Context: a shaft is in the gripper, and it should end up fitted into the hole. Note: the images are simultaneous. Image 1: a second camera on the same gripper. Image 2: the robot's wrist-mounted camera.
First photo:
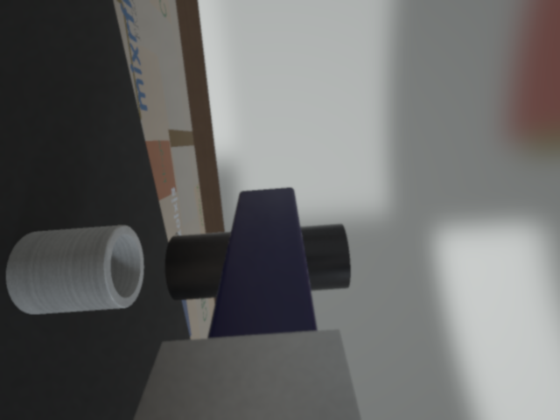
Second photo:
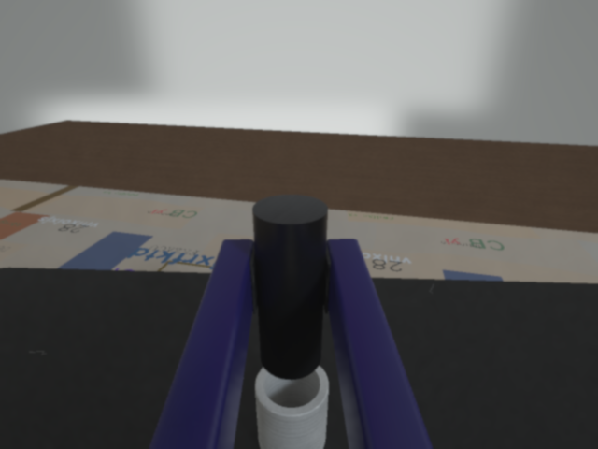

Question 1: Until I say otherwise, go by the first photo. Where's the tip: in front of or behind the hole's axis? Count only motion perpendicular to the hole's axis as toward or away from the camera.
In front
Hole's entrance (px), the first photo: (126, 265)
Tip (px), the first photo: (176, 267)
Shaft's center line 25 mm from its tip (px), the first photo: (248, 262)
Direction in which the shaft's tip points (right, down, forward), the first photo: [-1.00, 0.08, 0.02]
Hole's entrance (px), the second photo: (291, 382)
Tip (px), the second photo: (290, 355)
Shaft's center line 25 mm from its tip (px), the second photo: (290, 298)
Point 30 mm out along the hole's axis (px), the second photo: (291, 323)
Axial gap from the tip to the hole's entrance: 18.9 mm
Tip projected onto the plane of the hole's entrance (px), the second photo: (290, 391)
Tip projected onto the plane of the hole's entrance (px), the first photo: (122, 271)
